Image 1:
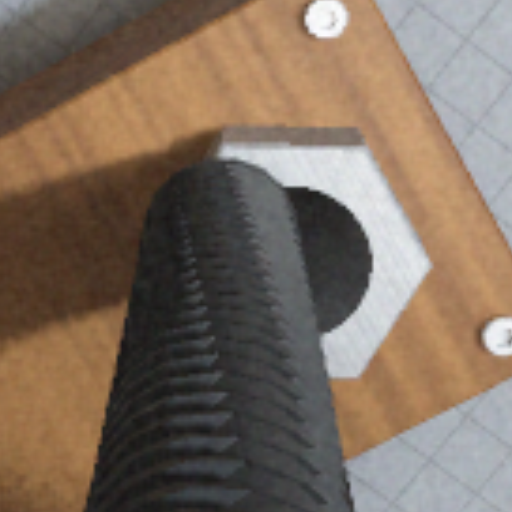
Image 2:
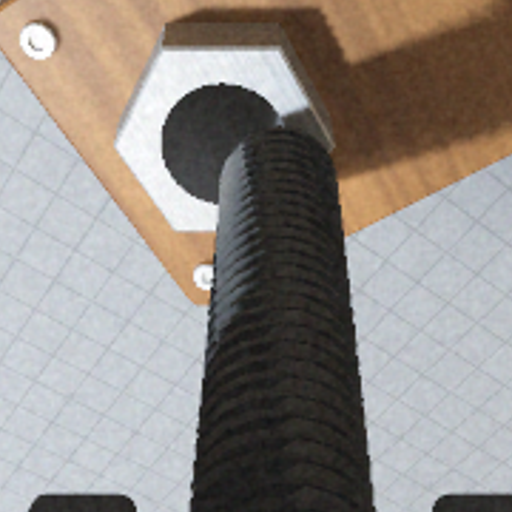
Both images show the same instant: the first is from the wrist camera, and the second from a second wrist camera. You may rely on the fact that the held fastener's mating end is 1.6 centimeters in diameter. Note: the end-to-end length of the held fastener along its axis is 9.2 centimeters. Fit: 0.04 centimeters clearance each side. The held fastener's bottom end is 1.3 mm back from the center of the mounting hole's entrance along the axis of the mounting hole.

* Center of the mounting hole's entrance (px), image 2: [224, 147]
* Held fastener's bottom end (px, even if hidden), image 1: [221, 229]
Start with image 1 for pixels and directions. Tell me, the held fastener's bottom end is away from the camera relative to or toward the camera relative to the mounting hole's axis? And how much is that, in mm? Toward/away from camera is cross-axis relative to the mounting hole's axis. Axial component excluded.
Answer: 4 mm toward
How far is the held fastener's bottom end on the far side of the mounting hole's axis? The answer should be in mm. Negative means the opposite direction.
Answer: -4
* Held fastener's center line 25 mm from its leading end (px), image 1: [220, 322]
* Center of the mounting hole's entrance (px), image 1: [290, 264]
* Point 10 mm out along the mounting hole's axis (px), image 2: [222, 182]
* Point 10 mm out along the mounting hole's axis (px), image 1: [294, 298]
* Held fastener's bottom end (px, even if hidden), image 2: [279, 180]
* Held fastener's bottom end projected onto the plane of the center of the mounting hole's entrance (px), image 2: [278, 175]
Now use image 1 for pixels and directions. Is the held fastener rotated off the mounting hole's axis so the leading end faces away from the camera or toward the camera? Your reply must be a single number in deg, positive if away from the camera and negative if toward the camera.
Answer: -1
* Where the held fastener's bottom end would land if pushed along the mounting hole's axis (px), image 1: [221, 225]
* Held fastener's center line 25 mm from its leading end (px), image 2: [280, 279]
